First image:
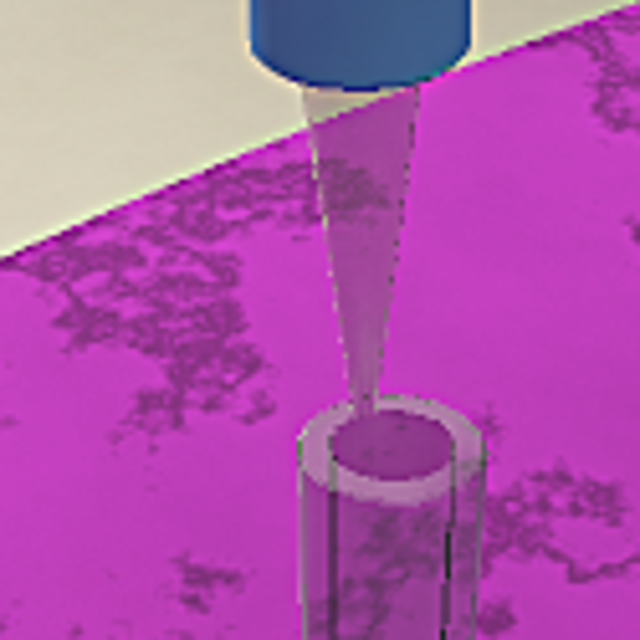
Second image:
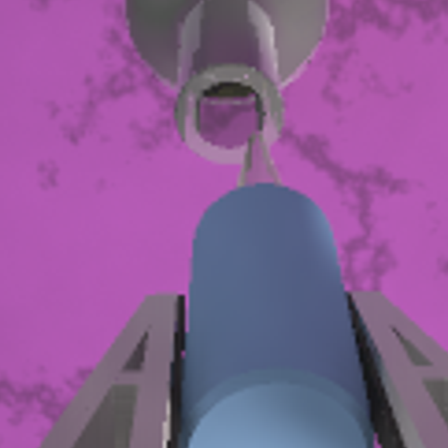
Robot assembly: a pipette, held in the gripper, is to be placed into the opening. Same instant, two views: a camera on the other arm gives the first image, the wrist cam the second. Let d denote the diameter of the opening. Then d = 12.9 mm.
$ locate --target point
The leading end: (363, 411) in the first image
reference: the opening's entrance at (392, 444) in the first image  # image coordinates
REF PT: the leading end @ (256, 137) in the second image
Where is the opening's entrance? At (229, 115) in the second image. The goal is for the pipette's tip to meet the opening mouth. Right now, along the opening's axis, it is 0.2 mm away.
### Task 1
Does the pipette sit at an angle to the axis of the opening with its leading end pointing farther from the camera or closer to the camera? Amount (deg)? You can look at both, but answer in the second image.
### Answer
Farther, 3.1°

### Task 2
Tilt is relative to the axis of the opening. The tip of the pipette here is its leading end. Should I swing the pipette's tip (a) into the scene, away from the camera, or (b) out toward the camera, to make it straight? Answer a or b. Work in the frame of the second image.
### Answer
b

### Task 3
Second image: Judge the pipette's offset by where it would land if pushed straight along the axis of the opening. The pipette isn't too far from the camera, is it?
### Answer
Yes, it is.
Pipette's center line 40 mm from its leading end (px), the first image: (360, 61)
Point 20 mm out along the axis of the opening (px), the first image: (395, 272)
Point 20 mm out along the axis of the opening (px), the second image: (230, 165)
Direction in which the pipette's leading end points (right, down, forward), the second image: [-0.01, -0.29, 0.96]
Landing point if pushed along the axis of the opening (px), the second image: (256, 137)
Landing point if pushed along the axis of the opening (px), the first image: (363, 413)

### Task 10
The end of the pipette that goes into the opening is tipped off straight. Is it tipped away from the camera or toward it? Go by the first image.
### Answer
away

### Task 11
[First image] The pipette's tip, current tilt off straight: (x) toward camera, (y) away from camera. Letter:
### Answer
y
